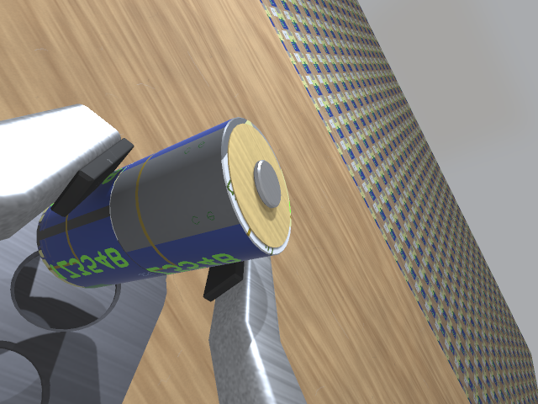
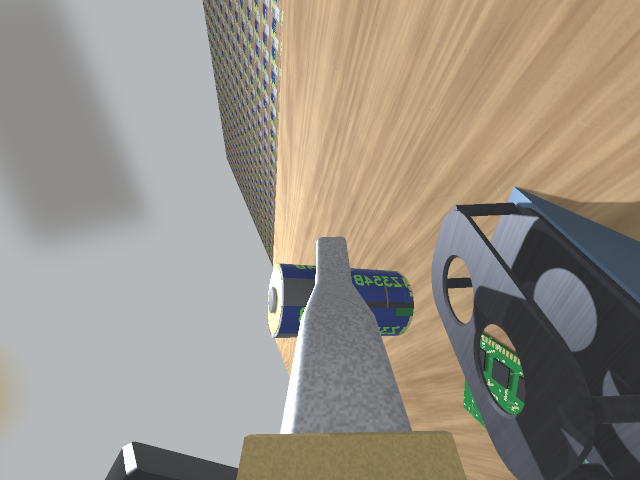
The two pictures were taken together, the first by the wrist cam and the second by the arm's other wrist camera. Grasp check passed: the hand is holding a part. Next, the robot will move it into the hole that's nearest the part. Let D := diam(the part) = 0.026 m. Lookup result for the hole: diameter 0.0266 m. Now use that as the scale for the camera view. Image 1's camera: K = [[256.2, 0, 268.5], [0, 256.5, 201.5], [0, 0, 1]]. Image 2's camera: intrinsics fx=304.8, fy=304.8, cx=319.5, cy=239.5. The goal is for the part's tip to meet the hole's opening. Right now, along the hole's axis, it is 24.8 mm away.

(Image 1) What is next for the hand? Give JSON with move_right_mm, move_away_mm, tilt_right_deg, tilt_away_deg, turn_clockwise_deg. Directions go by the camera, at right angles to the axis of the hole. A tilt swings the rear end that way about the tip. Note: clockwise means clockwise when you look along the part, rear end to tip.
{"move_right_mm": 4.1, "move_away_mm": 1.9, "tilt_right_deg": -18, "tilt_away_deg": 11, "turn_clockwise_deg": 0}
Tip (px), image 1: (96, 236)
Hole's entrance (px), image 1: (73, 283)
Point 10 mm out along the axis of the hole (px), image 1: (89, 267)
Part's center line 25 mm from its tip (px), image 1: (166, 215)
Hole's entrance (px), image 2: (456, 289)
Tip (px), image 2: (394, 302)
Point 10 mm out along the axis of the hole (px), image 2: (431, 291)
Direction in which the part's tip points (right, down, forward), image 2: [0.94, 0.09, 0.33]
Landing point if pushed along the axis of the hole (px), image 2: (455, 300)
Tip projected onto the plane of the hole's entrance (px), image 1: (56, 280)
